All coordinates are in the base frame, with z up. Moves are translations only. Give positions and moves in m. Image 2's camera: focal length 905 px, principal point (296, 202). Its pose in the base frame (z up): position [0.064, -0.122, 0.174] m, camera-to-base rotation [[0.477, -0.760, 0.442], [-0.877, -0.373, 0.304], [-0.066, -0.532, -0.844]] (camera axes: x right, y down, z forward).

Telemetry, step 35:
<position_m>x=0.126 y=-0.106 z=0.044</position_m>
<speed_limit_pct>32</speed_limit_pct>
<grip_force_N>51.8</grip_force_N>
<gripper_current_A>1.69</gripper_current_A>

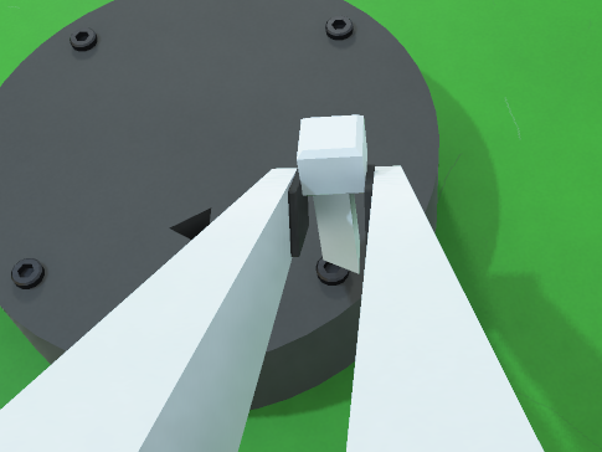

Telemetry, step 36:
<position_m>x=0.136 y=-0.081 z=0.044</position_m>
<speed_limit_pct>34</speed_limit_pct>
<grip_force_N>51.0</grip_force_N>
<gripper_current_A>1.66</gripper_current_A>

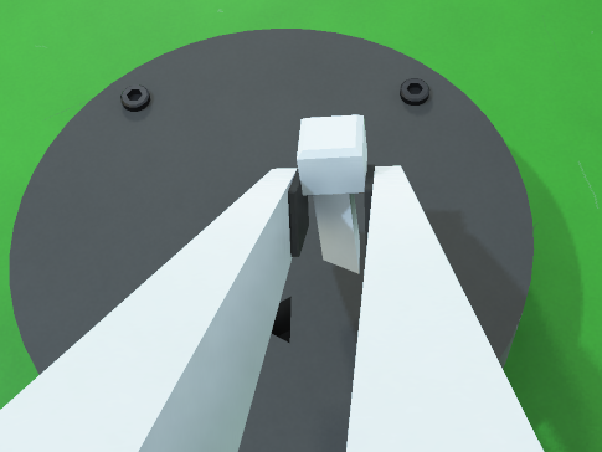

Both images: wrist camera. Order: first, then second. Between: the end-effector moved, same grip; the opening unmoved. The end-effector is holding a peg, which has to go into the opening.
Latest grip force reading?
51.0 N
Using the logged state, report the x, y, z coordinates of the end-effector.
x=0.136 y=-0.081 z=0.044
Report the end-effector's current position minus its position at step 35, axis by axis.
x=0.010 y=0.025 z=0.000
